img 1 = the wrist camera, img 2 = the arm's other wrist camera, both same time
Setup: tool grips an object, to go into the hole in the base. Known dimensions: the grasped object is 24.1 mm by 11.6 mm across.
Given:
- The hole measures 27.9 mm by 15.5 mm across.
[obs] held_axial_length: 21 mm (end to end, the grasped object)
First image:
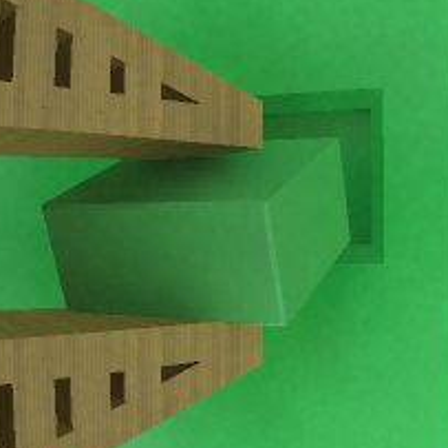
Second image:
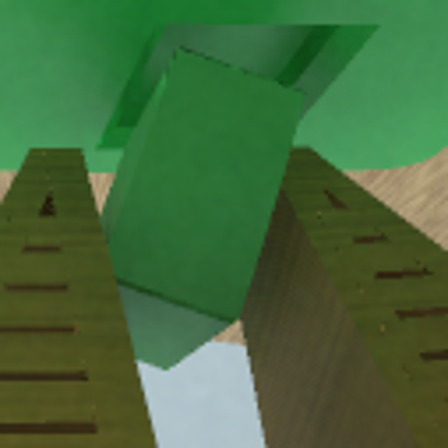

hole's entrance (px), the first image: (251, 178)
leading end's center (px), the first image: (244, 190)
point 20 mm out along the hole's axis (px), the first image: (163, 167)
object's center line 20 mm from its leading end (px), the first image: (159, 260)
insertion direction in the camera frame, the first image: [0.37, -0.01, 0.93]
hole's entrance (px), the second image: (223, 95)
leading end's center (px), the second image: (209, 117)
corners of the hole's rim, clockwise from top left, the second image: (174, 33), (351, 34), (262, 143), (116, 144)
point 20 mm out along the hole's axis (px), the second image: (236, 307)
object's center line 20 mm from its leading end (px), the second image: (140, 319)
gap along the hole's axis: 2 mm
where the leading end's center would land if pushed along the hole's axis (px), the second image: (208, 96)
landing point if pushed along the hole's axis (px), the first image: (252, 191)
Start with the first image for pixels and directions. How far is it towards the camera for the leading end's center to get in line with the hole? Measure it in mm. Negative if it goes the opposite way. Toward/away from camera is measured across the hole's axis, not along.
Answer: 0
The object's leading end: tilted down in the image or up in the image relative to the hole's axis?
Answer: up
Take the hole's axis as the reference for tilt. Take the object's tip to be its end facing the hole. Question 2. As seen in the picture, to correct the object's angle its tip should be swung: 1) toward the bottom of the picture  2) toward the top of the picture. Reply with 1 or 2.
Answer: 1
